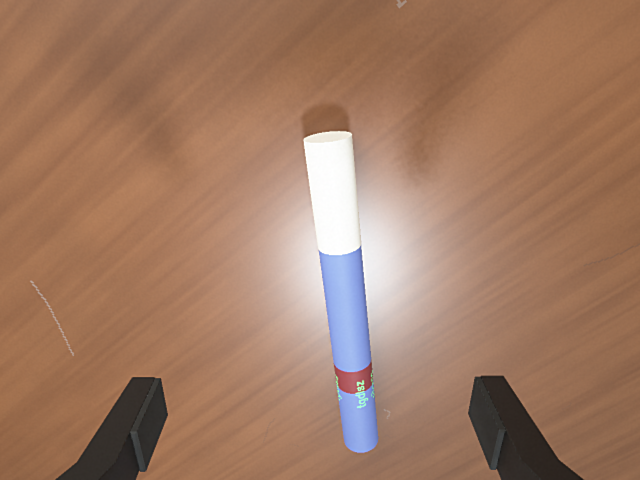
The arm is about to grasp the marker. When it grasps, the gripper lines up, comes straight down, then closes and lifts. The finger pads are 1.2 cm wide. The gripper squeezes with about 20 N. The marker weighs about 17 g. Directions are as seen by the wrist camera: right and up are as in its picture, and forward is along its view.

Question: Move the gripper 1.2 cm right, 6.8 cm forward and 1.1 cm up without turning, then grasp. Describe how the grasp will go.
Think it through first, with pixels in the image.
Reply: Open fingertips: [252, 308] and [442, 307]
Their height above the table: 0.7 cm
Way in: clear.
The fingers overlap it by 0.9 cm from their tips.
Width at the pads: 1.6 cm
Once gripped, the pads press on it head-on.
Weight: about 17 g
Center of mass: [346, 311], 0.1 cm horizontally from the middle of where it's gripped
The pads can hold that.
Answer: It's held firmly, and lifts cleanly.

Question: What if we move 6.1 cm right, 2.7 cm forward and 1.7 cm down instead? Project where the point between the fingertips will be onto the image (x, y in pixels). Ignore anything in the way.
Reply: [515, 421]

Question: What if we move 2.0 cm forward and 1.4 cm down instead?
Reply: [318, 421]

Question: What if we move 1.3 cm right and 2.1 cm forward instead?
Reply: [363, 371]

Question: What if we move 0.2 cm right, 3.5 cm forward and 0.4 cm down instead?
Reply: [325, 370]

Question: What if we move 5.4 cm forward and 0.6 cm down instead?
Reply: [318, 360]

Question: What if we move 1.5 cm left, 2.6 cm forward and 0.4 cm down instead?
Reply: [267, 378]
